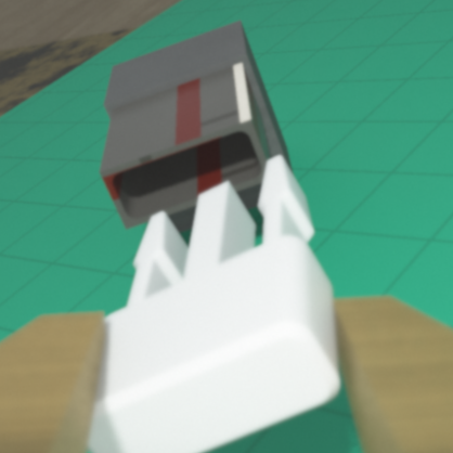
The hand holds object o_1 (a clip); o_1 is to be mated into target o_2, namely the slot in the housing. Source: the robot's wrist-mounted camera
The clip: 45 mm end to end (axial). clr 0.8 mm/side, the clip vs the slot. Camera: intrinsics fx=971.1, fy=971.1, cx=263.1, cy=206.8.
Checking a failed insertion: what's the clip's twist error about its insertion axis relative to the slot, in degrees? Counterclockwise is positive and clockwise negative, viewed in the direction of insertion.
9°
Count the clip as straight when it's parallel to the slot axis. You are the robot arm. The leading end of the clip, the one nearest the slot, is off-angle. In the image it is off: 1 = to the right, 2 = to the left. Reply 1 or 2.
1
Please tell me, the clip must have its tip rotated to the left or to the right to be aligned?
To the left.
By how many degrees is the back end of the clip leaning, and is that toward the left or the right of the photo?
5°, toward the left.
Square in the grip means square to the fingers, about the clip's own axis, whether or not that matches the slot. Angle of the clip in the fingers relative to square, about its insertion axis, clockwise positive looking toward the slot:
-27°
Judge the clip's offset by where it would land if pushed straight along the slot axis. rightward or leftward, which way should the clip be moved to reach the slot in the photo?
leftward
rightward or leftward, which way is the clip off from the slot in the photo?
rightward
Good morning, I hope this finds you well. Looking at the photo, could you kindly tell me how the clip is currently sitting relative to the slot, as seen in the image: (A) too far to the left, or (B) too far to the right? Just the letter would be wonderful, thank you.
B
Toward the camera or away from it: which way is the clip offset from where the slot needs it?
Toward
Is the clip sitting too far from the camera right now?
No
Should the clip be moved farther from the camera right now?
Yes
